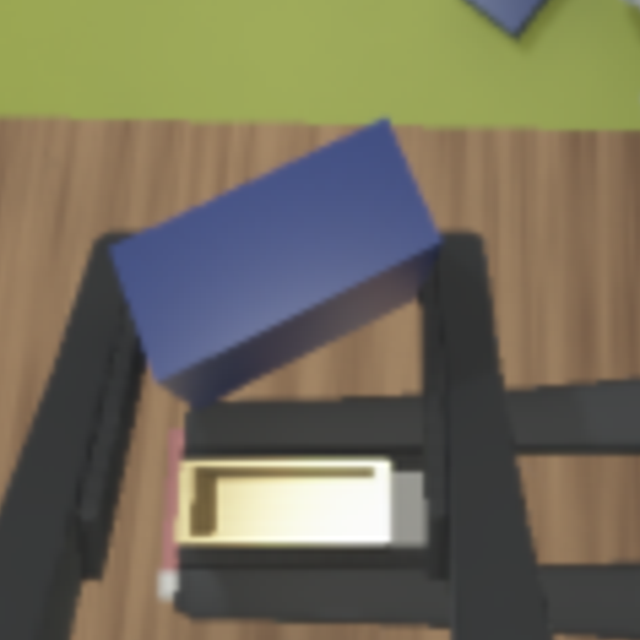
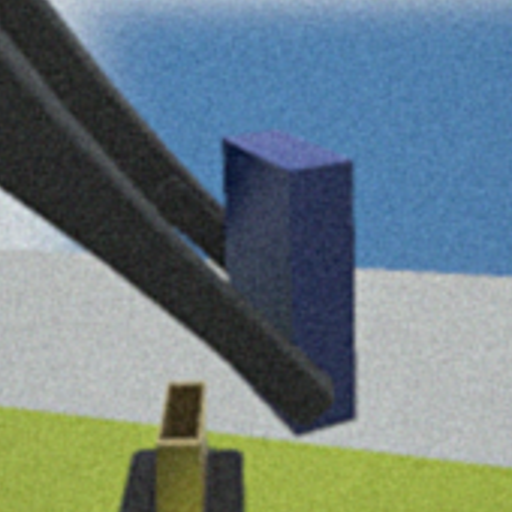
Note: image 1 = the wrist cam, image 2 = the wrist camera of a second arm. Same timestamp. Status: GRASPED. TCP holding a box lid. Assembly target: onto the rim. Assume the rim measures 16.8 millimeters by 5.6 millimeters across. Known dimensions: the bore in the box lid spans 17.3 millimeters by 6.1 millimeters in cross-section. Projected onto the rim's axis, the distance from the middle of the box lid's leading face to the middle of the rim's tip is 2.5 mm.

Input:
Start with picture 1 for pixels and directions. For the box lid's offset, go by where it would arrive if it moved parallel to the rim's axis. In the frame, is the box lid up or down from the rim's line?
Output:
It's up from the line in the frame.
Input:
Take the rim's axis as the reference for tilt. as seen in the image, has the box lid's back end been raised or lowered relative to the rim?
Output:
it's been lowered.
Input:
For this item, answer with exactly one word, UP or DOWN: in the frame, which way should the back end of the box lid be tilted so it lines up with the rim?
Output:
UP
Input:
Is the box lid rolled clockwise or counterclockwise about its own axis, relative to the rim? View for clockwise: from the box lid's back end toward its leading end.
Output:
Counterclockwise
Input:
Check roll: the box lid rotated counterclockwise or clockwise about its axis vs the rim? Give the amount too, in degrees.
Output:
Counterclockwise, 24 deg
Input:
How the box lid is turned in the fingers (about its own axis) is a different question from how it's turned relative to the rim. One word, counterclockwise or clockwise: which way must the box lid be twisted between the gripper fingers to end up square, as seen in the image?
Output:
clockwise
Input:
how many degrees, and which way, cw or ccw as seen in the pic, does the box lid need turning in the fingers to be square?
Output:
24° cw
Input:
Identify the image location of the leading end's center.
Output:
(290,301)
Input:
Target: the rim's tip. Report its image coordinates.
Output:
(283,501)
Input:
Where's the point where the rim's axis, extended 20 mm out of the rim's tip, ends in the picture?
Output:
(266,490)
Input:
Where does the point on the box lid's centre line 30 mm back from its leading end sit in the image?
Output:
(278,252)
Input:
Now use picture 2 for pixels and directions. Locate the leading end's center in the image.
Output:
(289,393)
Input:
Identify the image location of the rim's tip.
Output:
(183,410)
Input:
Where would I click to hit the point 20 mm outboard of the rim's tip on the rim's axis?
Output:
(181,267)
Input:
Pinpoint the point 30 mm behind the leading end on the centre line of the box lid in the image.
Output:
(284,176)
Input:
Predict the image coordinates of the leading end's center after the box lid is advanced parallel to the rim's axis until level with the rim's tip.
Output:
(289,411)
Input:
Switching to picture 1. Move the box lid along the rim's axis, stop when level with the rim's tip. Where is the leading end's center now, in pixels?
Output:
(291,305)
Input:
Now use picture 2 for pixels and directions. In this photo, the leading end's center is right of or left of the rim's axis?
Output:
Right
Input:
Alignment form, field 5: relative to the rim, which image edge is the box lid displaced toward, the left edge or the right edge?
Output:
Right edge
